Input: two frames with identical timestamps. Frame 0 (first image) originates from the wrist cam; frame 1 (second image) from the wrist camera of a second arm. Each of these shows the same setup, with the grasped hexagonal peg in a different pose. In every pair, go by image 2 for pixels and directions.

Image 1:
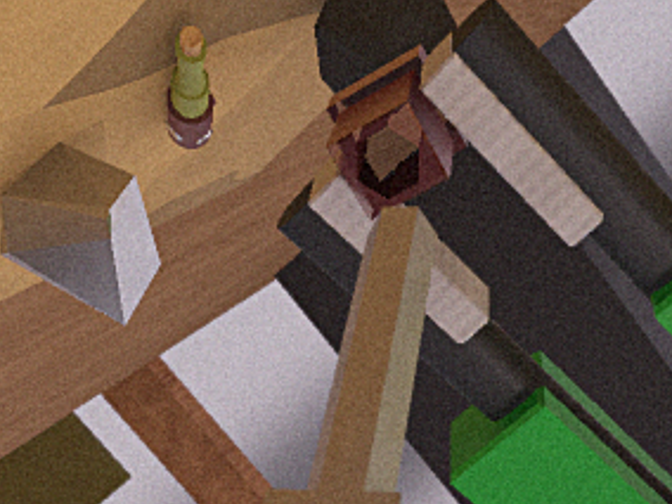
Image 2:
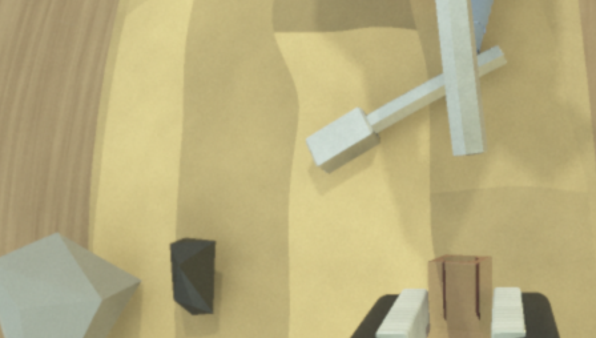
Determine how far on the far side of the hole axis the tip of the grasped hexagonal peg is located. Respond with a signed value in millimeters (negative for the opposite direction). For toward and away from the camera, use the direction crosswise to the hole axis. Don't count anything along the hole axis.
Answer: -3.3
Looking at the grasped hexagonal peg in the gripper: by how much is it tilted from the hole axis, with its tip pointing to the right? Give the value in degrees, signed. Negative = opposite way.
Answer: +7.8
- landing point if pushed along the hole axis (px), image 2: (470, 260)

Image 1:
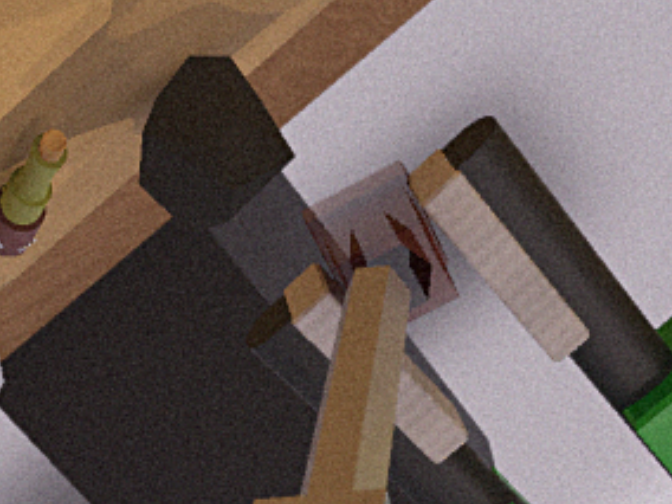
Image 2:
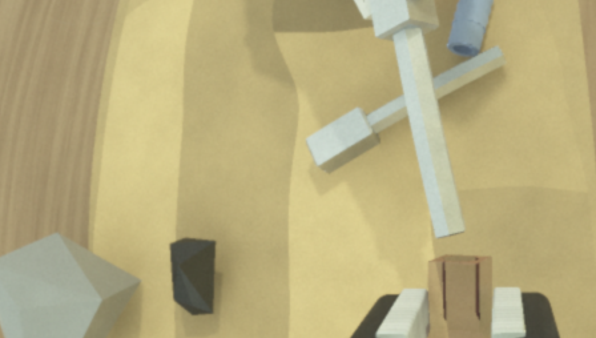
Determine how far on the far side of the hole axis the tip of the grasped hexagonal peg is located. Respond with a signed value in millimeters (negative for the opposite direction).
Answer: +3.1
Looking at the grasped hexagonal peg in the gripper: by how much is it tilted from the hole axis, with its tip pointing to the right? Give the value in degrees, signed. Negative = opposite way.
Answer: +13.1
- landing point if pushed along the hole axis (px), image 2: (452, 256)
